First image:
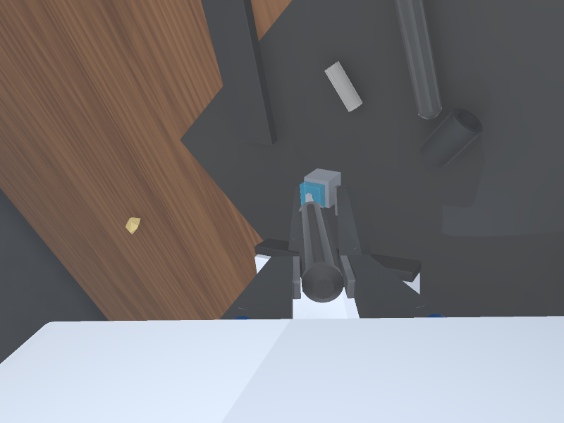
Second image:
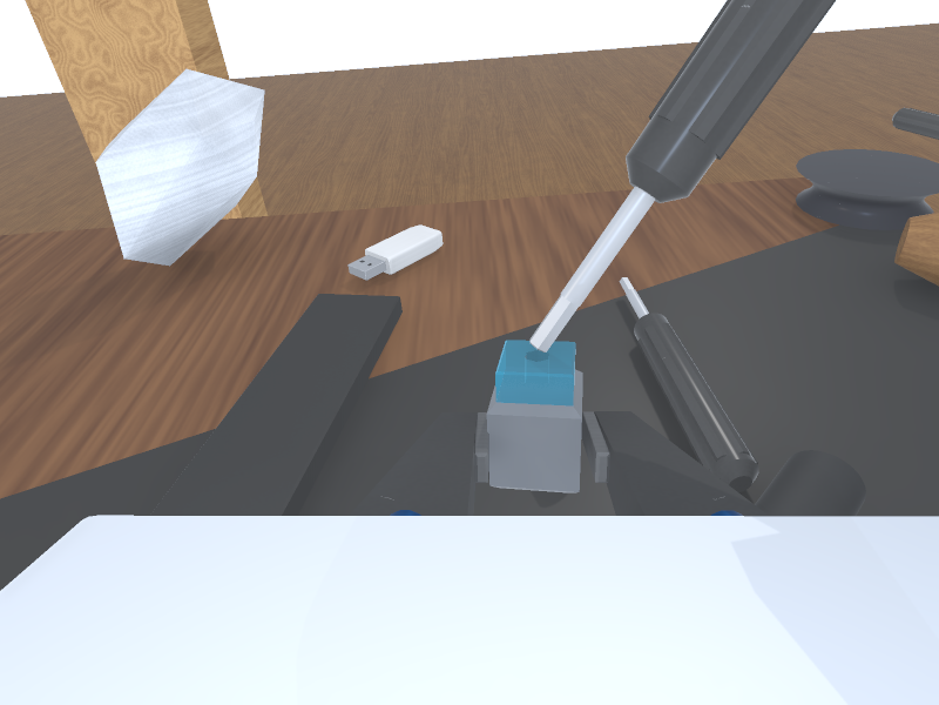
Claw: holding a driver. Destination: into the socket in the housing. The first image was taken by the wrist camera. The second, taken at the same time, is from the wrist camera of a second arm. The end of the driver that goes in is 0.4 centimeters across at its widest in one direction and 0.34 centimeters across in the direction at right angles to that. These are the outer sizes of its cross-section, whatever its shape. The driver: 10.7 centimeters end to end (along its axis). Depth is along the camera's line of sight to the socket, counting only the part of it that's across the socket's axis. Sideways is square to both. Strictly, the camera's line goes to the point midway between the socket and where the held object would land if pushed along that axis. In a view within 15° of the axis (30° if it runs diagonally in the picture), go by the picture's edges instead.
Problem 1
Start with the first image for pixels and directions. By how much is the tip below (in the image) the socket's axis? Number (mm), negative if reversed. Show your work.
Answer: Tip at [308, 196], socket at [310, 197]
Gap along the axis ≈ 1.1 mm
Pushed straight in, it lands at [309, 195]
Its miss has a component of 2.0 px up in the image
Scale that way ≈ 1.78 px/mm
Offset = 2.0 / 1.78 = 1.1 mm
Answer: -1.1
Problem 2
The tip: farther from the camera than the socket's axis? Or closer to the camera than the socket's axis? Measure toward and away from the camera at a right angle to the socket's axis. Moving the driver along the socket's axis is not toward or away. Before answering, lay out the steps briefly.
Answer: The first image: tip at [308, 196], socket at [310, 197]
The second image: tip at [537, 346], socket at [537, 355]
Let g be the gap along the axis, d the offset away from the first image's camera, and s the offset downward in the first image
s ≈ -1.1 mm
In the first image it looks 0.0 mm out along the axis: 0.65 g + 0.76 d = 0.0
In the second image it looks 1.6 mm out along the axis: 0.9 g - 0.26 d - 0.35 s = 1.6
Solving: g = 1.1 mm, d = -0.9 mm
Answer: Closer
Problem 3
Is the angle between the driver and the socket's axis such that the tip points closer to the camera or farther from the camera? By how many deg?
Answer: Farther, 34°
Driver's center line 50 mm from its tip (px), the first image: [313, 224]
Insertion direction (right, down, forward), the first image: [0.57, -0.42, 0.70]
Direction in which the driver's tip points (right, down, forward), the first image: [0.03, -0.28, 0.96]
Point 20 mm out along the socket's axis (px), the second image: [537, 244]
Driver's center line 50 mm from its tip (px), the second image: [720, 85]
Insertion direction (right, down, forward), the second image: [0.05, 0.90, 0.43]
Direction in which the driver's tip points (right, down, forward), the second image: [-0.53, 0.80, 0.27]
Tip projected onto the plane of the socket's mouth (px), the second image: [537, 352]
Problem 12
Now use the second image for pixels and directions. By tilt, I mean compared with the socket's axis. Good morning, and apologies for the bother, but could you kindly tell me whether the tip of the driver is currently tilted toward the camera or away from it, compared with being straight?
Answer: Toward
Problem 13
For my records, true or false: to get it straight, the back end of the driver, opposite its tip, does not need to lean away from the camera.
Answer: True
